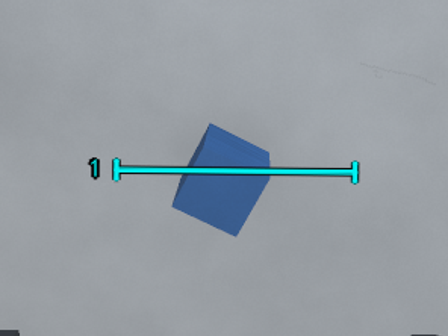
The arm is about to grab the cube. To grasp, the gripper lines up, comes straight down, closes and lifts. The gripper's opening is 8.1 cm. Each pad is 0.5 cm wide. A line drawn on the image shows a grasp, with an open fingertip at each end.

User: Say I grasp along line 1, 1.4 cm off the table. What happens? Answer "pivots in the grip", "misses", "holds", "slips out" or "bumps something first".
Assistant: holds
